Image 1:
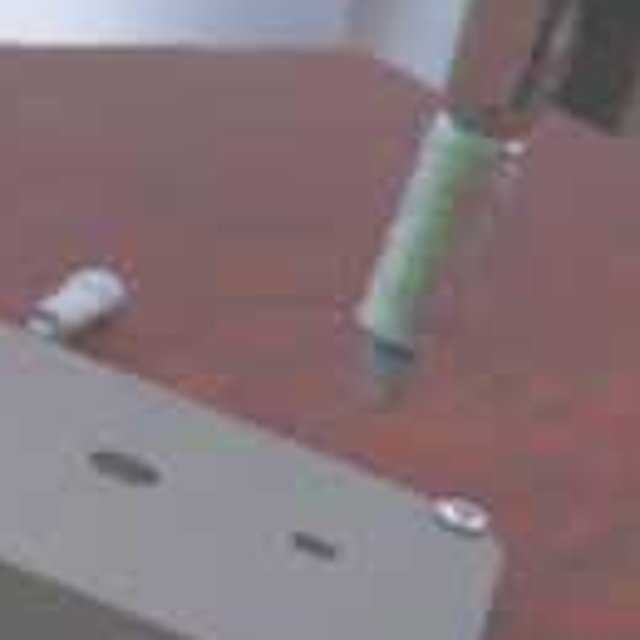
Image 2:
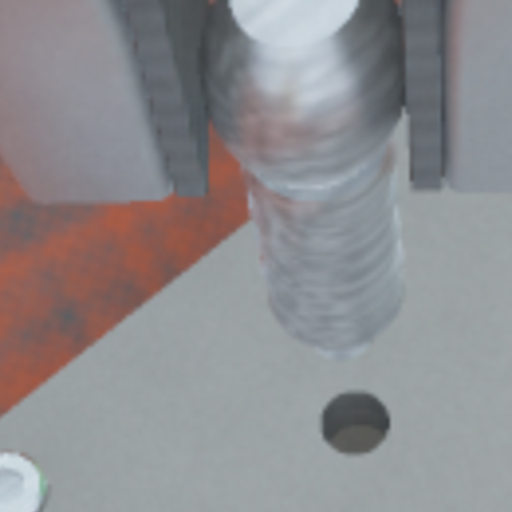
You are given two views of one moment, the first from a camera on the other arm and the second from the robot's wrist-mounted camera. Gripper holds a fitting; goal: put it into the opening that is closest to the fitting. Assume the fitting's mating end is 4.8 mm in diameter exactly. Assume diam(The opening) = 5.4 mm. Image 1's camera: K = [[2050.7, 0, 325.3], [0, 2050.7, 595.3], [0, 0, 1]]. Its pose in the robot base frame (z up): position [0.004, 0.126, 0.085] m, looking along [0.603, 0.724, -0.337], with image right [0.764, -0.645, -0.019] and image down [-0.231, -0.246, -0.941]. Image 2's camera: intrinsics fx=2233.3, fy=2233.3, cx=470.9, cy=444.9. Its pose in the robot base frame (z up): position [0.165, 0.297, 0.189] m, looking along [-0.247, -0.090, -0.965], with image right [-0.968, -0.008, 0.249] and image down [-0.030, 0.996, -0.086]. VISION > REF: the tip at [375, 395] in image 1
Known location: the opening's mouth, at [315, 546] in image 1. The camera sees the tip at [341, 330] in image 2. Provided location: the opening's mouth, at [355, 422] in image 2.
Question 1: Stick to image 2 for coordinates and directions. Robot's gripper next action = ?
It's lined up and straight, so guide it straight in.
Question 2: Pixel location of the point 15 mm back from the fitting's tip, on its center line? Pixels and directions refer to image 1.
[431, 256]
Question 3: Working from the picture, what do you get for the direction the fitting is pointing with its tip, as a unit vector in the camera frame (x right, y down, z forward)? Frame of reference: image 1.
[-0.35, 0.86, 0.37]
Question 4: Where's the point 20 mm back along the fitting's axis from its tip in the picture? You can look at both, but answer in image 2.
[323, 197]
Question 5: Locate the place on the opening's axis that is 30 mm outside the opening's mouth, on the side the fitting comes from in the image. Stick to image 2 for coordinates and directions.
[331, 249]
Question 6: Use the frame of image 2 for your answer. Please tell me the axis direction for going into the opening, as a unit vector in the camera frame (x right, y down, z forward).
[0.00, 0.37, 0.93]
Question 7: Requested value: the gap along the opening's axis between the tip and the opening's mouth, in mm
17.3 mm
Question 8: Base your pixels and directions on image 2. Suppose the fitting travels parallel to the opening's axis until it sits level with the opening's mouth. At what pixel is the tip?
[354, 423]
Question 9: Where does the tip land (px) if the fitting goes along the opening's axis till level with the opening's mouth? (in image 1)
[315, 546]
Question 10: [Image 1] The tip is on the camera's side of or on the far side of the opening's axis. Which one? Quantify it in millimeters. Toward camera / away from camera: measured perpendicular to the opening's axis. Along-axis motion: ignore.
0.0 mm
